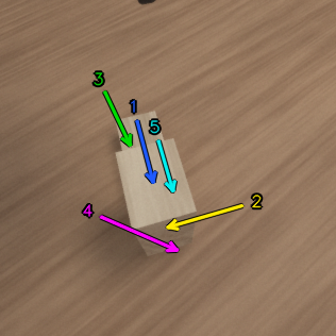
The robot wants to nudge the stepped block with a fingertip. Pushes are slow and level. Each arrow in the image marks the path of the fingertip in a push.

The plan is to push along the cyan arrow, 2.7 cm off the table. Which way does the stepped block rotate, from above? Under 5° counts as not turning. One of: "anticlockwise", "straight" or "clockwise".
clockwise
